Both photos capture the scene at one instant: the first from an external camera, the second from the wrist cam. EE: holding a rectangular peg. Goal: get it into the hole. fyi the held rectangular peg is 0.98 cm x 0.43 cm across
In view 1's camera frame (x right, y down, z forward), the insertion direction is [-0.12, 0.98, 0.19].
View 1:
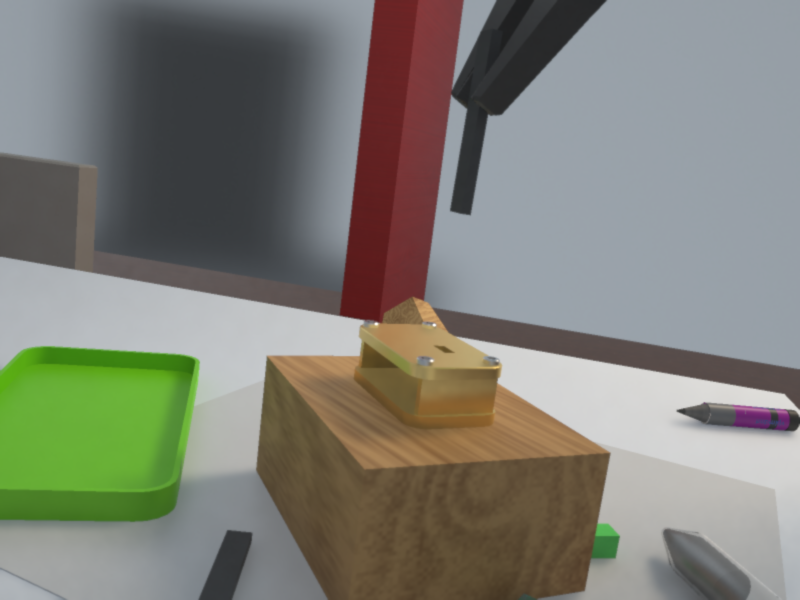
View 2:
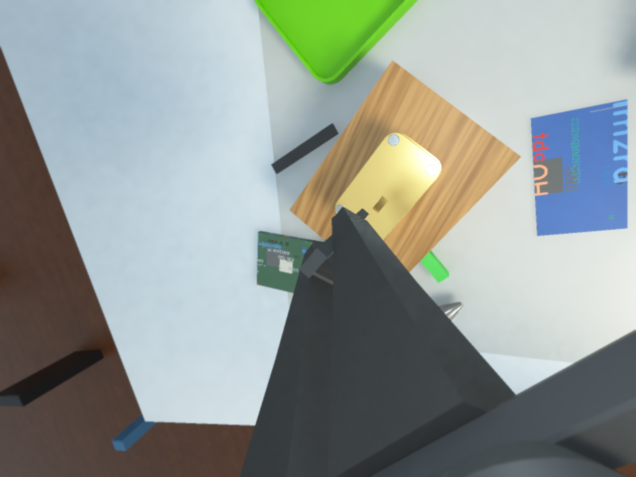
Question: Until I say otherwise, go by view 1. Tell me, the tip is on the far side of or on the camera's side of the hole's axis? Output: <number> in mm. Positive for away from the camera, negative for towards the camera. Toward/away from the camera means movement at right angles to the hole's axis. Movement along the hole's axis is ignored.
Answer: 1

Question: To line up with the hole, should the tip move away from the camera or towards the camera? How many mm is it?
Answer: Towards, 1 mm

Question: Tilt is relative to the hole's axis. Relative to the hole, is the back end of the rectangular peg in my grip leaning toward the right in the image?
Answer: Yes

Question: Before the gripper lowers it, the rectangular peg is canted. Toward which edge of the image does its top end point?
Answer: Right

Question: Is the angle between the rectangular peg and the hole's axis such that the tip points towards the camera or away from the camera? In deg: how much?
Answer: Towards, 1°

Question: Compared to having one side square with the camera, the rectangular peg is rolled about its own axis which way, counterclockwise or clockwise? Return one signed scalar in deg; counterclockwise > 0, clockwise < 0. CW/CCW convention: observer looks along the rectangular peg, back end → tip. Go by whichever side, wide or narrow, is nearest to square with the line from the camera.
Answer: 27

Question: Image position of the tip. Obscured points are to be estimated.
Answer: (460, 213)

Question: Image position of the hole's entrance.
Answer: (444, 349)

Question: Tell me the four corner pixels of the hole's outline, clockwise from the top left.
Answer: (433, 345), (443, 345), (455, 352), (444, 352)

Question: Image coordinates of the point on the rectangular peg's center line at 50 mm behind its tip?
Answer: (482, 81)

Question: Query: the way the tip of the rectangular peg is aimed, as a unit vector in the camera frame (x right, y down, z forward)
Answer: [-0.16, 0.97, 0.17]

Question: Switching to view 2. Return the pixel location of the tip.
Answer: (359, 218)

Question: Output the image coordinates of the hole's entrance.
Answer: (380, 204)

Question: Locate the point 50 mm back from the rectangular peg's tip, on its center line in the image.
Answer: (329, 247)

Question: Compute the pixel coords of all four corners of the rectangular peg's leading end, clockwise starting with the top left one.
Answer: (362, 208), (369, 213), (356, 228), (349, 222)

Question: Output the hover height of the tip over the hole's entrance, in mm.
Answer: 55 mm

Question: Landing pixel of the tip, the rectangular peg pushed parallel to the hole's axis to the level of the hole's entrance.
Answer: (380, 202)

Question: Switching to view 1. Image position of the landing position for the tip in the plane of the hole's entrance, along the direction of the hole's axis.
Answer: (441, 348)
